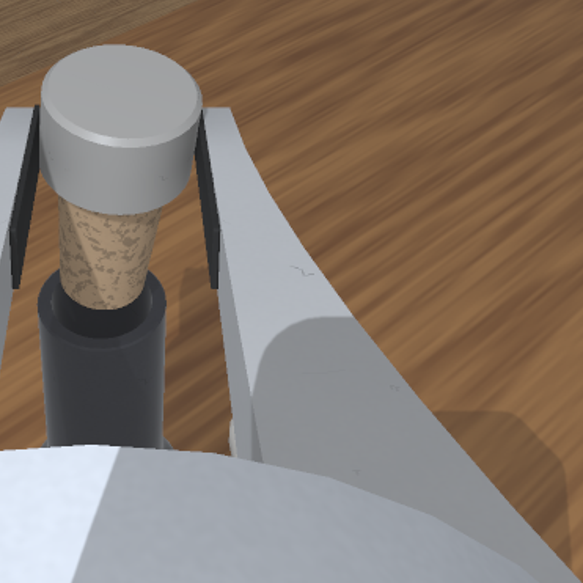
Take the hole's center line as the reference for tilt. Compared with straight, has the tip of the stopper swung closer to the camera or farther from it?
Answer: farther
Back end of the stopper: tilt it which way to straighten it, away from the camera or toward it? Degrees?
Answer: Away from the camera, 4°
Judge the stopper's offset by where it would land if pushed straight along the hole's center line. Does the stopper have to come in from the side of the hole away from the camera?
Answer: No
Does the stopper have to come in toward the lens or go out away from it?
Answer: out
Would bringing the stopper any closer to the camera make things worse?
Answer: Yes
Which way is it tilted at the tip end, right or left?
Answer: left
